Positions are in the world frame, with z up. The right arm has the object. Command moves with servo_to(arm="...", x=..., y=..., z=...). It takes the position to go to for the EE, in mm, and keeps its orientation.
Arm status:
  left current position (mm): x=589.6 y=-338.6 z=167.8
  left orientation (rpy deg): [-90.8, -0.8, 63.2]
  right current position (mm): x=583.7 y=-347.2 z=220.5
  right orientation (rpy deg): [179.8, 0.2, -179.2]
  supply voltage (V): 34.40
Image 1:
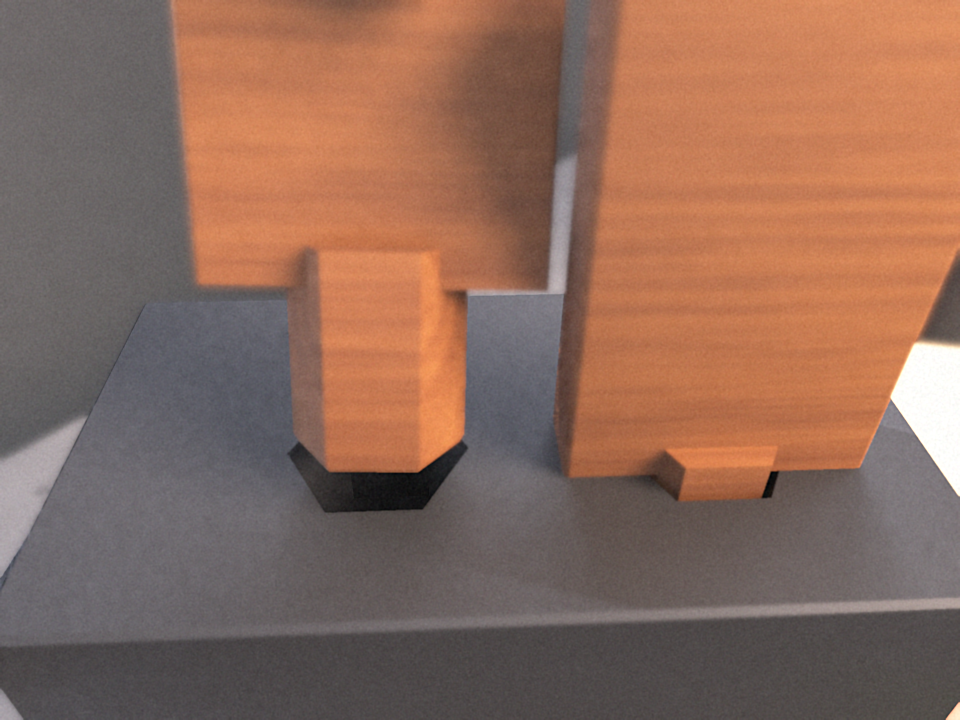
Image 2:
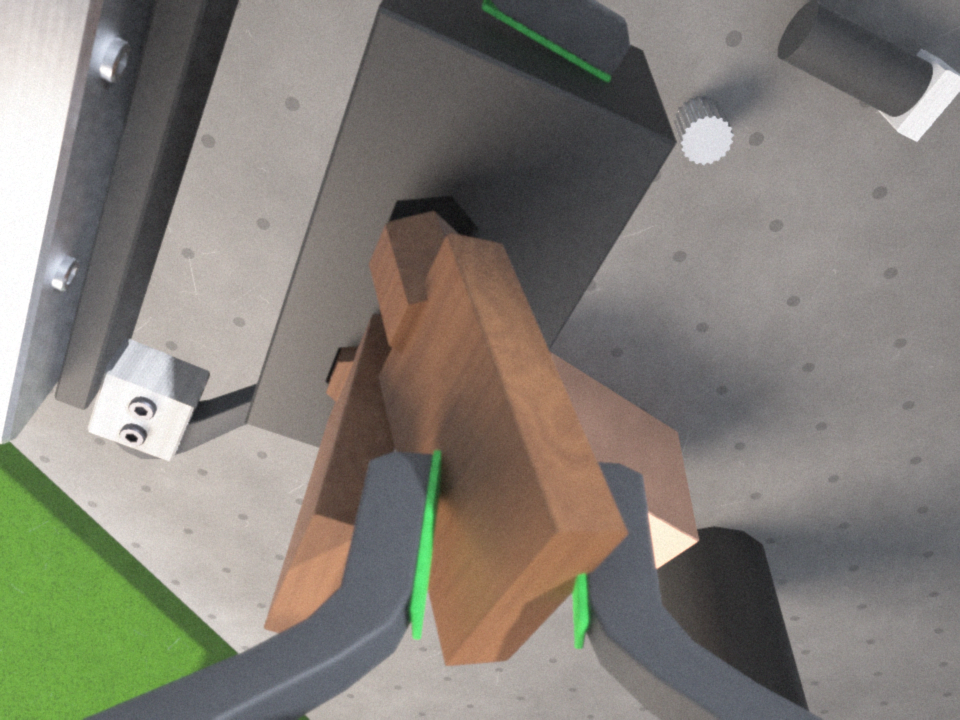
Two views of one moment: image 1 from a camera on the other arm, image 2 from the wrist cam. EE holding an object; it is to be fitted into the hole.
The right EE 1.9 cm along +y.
servo_to(arm="right", x=583.7, y=-328.2, z=220.5)
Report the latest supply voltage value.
34.40 V
